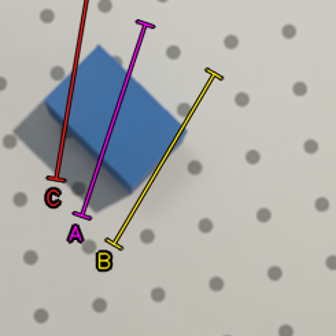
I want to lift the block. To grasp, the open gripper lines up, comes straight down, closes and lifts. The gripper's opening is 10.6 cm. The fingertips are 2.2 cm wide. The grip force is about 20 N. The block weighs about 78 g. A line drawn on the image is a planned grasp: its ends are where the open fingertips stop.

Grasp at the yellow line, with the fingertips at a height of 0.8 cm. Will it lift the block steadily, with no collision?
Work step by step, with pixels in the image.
Open fingertips: (113, 244) and (214, 74)
Way in: clear.
The fingers overlap it by 2.6 cm from their tips.
Width at the pads: 4.1 cm
Once gripped, the pads press on it about 5° from head-on.
Weight: about 78 g
Center of mass: (115, 122), 2.9 cm horizontally from the middle of where it's gripped
The pads can hold that.
Answer: Yes.
